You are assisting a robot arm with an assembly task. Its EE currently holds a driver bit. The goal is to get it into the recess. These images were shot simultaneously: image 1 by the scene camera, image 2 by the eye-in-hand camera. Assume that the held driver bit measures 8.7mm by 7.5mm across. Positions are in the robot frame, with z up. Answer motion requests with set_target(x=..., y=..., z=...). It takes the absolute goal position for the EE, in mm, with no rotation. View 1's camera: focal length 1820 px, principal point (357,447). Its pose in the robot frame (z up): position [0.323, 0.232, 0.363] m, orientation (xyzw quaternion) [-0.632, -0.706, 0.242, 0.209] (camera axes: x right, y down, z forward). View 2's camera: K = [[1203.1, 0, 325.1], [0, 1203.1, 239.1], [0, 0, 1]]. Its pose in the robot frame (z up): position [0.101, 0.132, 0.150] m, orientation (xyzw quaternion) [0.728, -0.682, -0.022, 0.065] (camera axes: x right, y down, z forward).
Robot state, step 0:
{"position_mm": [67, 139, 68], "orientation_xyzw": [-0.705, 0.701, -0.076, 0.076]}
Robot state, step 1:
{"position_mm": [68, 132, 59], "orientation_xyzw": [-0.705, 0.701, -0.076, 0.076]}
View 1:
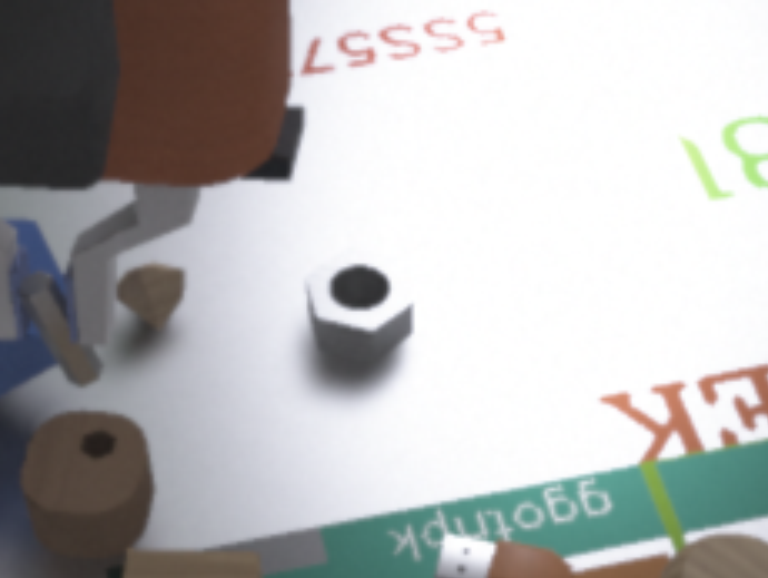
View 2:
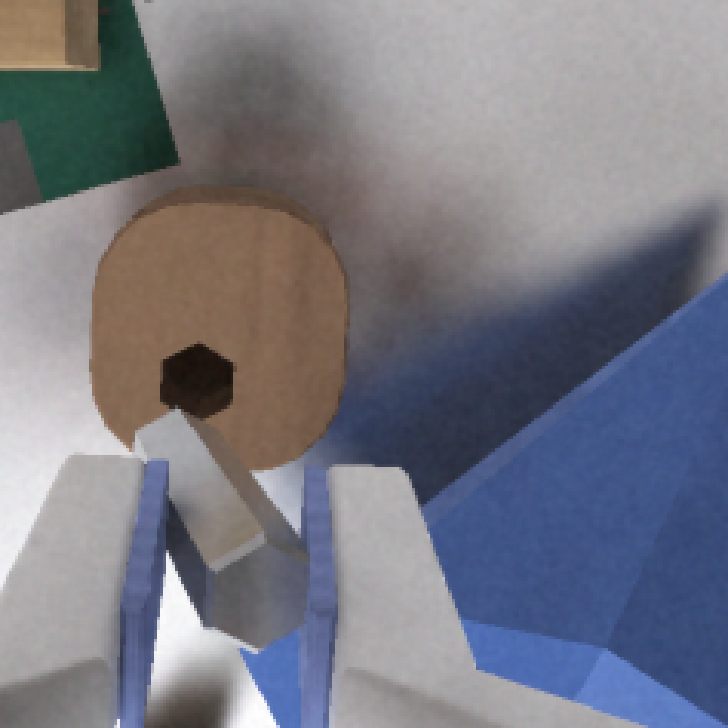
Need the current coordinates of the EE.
[68, 132, 59]

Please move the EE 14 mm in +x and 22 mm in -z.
set_target(x=82, y=132, z=37)

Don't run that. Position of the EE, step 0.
[67, 139, 68]

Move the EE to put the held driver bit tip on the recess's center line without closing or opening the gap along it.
set_target(x=68, y=131, z=59)
